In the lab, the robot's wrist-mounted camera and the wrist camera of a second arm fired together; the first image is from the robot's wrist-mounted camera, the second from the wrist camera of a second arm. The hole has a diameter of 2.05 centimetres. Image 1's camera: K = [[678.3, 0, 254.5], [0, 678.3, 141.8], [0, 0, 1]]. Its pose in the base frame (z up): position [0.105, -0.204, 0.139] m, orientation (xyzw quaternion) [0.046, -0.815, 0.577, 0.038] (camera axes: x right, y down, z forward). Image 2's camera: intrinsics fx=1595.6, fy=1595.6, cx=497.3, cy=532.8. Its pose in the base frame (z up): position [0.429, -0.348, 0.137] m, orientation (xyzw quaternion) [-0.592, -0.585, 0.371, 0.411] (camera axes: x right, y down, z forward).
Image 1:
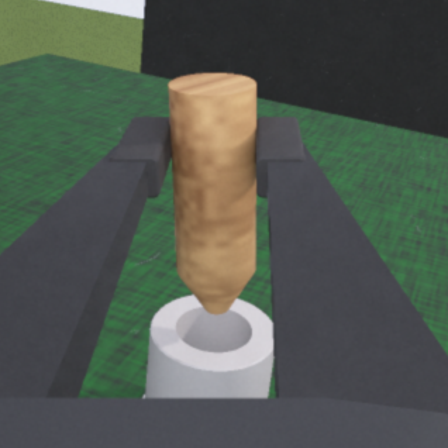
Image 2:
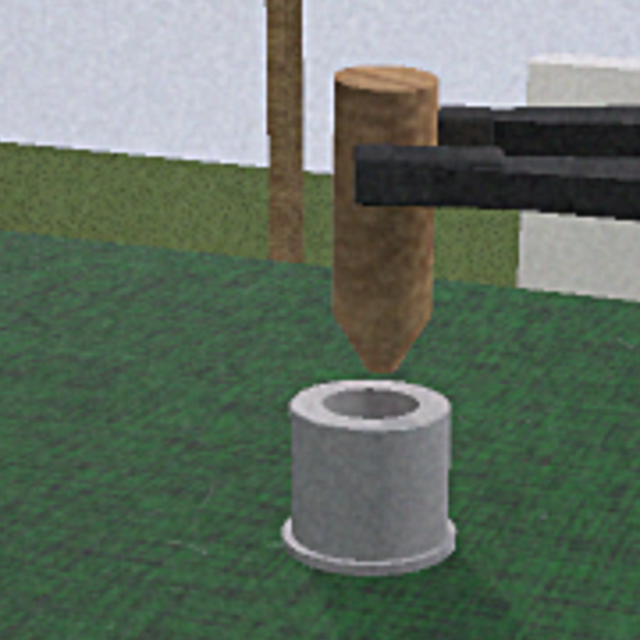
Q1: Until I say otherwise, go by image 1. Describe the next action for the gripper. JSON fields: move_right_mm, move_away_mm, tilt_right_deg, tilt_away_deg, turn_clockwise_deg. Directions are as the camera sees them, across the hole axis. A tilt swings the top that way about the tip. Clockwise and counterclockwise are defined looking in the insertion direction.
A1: {"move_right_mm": -0.2, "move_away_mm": 2.0, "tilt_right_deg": 7, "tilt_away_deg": 0, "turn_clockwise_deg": 0}
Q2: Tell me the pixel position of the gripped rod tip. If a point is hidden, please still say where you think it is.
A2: (217, 307)
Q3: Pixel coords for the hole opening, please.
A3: (214, 328)
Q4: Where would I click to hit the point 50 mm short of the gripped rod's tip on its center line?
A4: (213, 123)
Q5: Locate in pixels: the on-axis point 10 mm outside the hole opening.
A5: (217, 295)
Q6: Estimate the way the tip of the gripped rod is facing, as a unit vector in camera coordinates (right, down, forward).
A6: [0.00, 0.94, 0.34]
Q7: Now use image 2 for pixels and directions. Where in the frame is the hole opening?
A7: (370, 403)
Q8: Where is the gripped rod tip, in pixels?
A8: (381, 367)
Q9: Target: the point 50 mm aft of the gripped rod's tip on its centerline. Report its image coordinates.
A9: (385, 128)
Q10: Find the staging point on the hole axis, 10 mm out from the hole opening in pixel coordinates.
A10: (371, 357)
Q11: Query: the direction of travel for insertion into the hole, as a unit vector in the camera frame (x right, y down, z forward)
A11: [-0.04, 0.92, 0.39]
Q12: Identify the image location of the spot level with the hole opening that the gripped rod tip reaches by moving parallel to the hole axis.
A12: (380, 403)
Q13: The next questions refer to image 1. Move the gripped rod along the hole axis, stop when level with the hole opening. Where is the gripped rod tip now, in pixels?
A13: (214, 333)
